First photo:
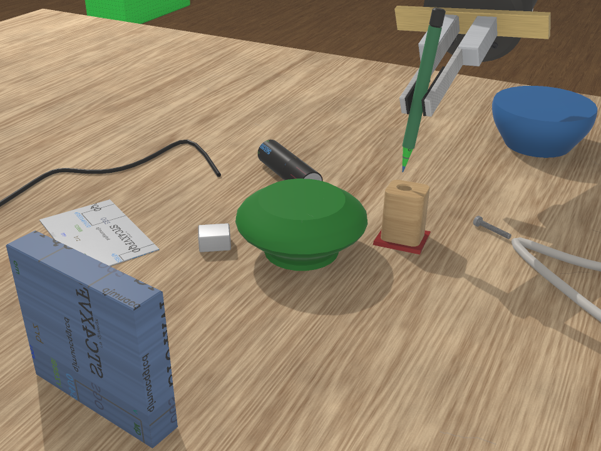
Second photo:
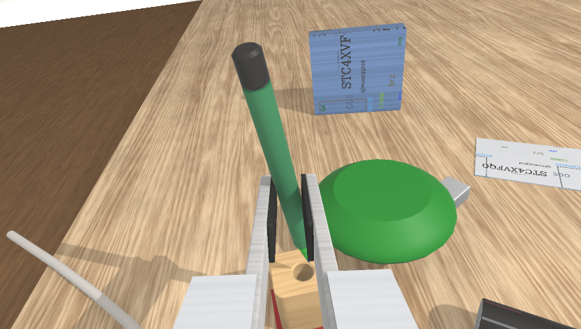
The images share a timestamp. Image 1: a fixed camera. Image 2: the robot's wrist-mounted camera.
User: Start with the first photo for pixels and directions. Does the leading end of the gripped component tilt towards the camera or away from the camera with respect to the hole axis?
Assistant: towards
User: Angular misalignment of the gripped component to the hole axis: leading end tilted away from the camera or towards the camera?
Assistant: towards
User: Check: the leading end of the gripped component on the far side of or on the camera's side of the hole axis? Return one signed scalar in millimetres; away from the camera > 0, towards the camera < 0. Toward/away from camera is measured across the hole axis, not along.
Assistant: +3.0
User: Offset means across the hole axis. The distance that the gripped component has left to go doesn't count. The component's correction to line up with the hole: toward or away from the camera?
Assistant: Toward
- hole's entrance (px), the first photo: (405, 187)
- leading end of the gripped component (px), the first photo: (402, 172)
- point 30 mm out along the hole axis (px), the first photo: (409, 145)
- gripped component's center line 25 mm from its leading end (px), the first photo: (410, 137)
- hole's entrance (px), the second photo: (302, 270)
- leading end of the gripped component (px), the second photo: (309, 261)
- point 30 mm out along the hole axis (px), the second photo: (297, 231)
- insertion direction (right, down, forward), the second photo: [0.10, 0.76, 0.64]
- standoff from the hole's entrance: 9.8 mm
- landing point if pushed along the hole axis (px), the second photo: (310, 273)
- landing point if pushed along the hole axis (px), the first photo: (401, 185)
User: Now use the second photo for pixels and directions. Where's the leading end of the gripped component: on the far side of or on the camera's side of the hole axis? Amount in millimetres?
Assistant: 2.1 mm to the camera's side
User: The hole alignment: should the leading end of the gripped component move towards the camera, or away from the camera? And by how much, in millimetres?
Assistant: 2.1 mm away
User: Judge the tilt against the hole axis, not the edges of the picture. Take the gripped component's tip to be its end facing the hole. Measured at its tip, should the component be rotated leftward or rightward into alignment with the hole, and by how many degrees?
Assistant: Leftward, 5.5°
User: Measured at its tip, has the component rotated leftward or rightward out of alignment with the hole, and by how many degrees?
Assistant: Rightward, 5.5°
